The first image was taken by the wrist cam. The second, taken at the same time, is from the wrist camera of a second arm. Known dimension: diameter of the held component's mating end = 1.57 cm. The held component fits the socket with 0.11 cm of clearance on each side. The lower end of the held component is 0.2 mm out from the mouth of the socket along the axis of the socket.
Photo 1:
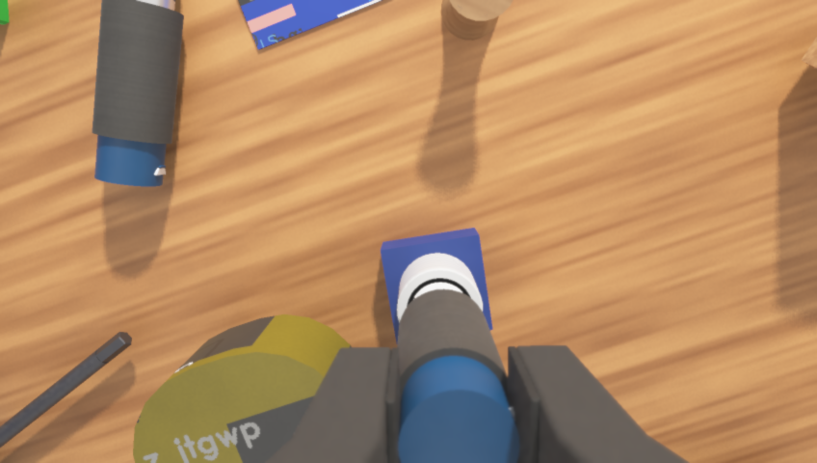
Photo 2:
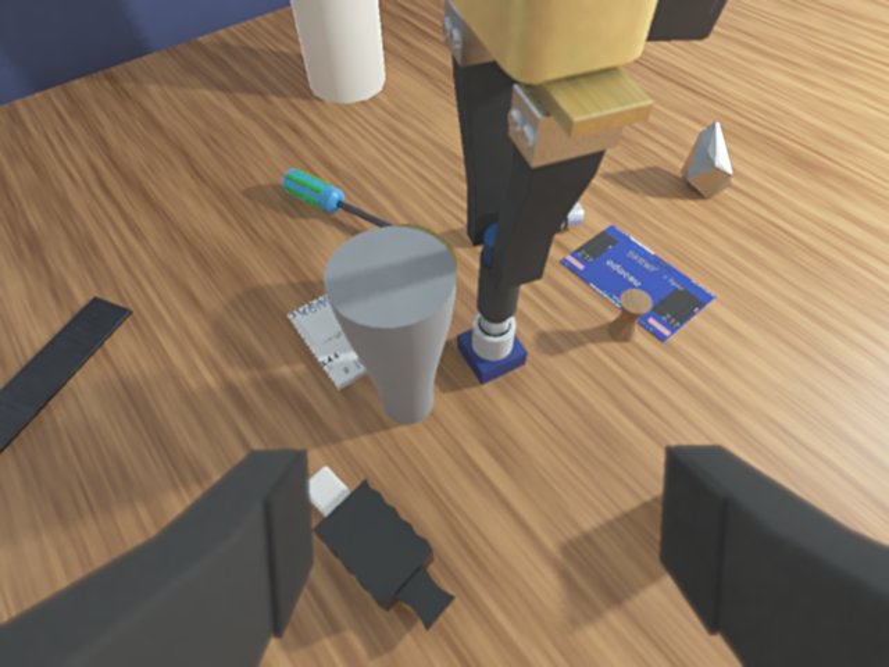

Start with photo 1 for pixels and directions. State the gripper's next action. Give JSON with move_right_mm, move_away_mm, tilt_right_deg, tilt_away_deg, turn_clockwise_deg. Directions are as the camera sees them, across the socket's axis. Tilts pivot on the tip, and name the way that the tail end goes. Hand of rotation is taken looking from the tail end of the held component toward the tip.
{"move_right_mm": 0.0, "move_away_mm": 0.0, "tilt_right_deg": 0, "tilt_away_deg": 0, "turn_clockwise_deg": 0}
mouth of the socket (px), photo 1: (440, 310)
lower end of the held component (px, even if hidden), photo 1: (440, 310)
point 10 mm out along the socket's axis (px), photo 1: (441, 322)
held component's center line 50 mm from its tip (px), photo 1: (452, 397)
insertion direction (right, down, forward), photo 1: [0.01, -0.16, 0.99]
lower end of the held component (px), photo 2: (494, 323)
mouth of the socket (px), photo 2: (494, 323)
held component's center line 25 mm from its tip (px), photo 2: (497, 294)
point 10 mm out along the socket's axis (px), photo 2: (495, 312)
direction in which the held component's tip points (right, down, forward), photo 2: [0.01, 0.57, 0.82]
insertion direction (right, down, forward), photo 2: [0.01, 0.57, 0.82]
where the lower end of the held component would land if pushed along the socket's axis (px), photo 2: (494, 323)
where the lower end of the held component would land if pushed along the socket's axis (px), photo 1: (440, 310)

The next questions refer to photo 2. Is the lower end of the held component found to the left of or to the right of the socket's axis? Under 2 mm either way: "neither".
neither
